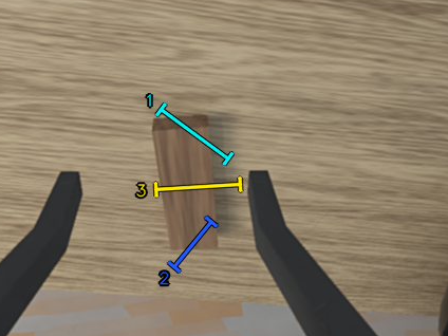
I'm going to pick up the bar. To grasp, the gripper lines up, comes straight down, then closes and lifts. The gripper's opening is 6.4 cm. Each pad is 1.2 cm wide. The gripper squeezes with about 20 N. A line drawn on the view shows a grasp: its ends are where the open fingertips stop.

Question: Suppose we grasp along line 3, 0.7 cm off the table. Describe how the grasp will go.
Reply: It's held firmly, and lifts cleanly.
